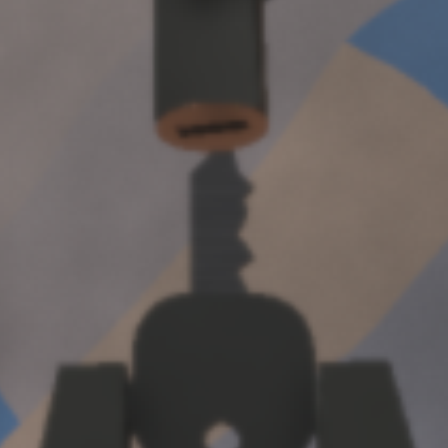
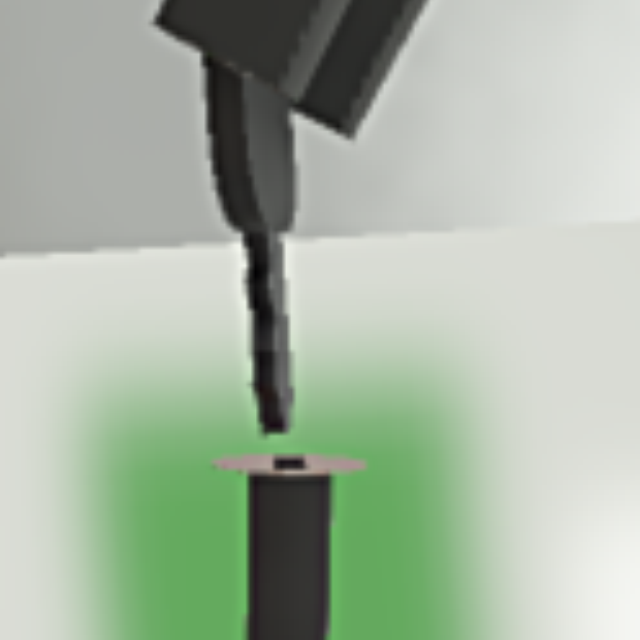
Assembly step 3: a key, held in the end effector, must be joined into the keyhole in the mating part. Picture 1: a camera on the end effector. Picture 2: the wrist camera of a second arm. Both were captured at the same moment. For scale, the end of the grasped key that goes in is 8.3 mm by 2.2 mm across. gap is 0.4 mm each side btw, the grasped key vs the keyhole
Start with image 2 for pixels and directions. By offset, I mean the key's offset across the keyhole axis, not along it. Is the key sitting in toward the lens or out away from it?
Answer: in
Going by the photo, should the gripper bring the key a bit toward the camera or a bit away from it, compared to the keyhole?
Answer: A bit away from the camera, 1.1 mm.
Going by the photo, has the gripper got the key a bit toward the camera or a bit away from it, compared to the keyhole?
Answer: A bit toward the camera, 1.1 mm.
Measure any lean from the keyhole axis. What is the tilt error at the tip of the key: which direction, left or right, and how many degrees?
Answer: Right, 5°
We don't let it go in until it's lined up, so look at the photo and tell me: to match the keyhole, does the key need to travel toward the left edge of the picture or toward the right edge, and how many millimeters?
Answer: Toward the right edge, 1.3 mm
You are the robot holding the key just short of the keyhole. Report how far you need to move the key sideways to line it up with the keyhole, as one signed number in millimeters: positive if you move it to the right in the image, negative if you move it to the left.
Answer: +1.3 mm
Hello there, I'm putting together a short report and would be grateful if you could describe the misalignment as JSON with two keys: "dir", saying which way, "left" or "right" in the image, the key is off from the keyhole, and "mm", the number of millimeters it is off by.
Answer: {"dir": "left", "mm": 1.3}
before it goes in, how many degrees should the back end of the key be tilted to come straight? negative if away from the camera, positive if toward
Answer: +3°
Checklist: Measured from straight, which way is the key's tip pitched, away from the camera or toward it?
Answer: The tip is pitched 3° toward the camera.
